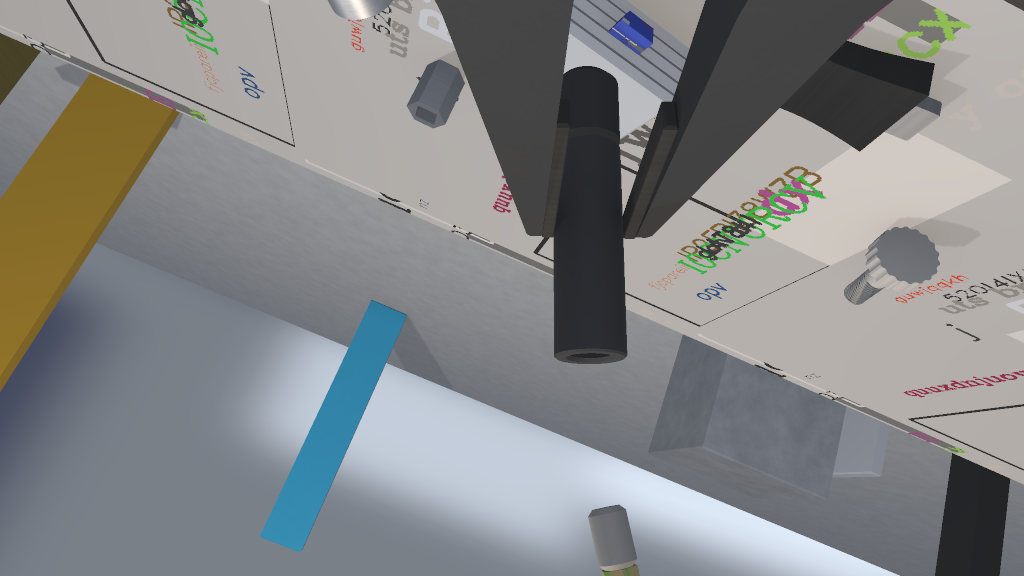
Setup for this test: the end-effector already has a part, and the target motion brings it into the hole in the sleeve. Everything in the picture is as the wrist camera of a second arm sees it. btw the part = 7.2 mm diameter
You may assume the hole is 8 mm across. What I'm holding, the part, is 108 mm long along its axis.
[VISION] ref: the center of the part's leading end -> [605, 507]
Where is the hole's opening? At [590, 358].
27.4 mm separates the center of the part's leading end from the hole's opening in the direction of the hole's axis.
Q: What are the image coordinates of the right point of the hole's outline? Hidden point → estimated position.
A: [611, 357]

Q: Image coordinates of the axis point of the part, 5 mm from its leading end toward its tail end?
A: [611, 535]

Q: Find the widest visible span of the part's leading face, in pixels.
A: 28 px

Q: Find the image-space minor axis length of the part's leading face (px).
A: 1 px

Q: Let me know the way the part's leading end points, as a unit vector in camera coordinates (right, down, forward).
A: [-0.19, -0.94, 0.28]

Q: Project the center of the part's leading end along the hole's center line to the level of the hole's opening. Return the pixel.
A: [602, 362]

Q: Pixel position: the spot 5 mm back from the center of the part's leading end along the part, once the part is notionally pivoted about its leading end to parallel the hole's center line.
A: [606, 535]

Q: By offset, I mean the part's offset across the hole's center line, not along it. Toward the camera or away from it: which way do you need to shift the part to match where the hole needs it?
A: Toward

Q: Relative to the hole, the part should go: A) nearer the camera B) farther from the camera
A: A

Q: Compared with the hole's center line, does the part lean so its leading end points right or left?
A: Left

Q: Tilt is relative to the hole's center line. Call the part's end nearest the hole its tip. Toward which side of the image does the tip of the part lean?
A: Left
